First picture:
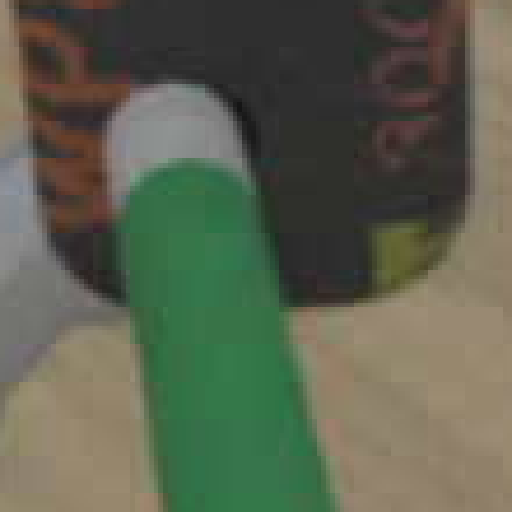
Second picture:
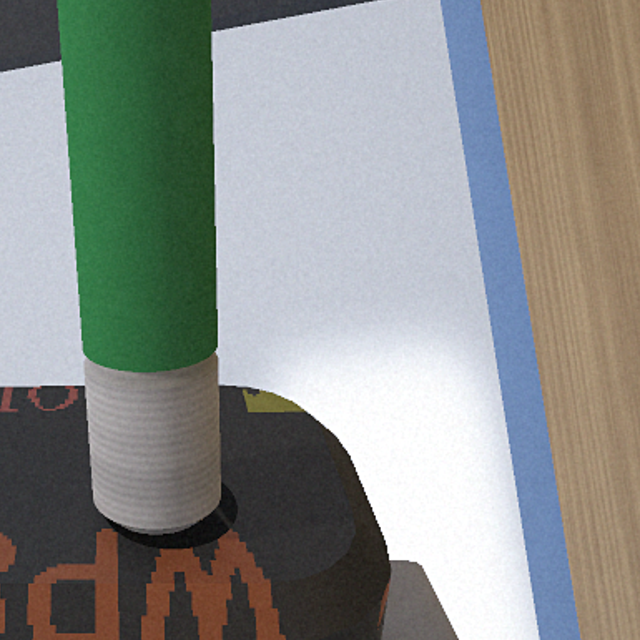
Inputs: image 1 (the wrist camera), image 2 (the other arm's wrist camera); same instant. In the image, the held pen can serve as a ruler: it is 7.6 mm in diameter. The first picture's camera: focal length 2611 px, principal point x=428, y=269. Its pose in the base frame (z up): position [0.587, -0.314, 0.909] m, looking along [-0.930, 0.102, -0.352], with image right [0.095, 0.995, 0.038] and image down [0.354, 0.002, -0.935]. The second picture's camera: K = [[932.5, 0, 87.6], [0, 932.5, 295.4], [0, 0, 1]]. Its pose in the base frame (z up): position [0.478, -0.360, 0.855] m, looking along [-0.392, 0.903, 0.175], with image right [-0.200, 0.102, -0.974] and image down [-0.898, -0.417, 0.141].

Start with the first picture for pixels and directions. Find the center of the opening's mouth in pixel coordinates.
x=186, y=145

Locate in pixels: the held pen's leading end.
x=170, y=138

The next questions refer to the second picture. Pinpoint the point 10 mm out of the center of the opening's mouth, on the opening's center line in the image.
x=172, y=360

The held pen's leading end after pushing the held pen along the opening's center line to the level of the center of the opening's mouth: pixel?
x=157, y=513

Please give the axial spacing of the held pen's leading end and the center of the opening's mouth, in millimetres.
0.5 mm

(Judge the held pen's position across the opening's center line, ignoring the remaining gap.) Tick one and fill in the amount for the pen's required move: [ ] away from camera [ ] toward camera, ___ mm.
Away from camera, 0.9 mm

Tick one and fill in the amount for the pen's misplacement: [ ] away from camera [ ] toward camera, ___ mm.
Toward camera, 0.9 mm

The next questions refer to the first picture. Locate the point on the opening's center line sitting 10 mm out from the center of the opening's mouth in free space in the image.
x=188, y=233

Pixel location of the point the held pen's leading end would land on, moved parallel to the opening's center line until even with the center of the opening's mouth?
x=170, y=134

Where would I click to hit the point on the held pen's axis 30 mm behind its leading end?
x=226, y=408

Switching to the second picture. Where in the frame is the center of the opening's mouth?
x=169, y=504

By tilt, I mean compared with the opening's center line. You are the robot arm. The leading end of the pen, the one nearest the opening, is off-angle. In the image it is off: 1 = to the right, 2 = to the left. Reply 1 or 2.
1

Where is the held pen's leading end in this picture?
x=157, y=507

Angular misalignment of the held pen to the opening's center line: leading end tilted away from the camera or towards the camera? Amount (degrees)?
towards, 5 degrees

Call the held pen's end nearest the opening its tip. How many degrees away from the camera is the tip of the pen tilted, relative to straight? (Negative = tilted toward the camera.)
-5°

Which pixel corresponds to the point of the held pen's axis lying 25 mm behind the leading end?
x=137, y=84

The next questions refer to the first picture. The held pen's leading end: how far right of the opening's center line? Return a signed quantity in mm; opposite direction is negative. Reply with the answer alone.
-0.9

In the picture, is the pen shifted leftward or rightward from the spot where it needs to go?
It's shifted leftward.
